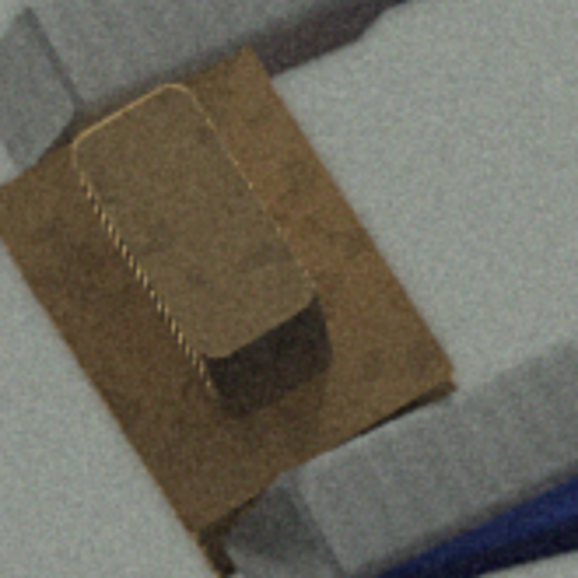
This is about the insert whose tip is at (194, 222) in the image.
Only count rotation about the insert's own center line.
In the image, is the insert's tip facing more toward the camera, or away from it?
Toward
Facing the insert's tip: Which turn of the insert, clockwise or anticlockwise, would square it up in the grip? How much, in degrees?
Clockwise, 3.7°
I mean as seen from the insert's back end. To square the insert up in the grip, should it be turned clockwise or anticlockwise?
Anticlockwise
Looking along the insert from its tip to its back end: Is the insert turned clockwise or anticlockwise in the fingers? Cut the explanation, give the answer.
Anticlockwise
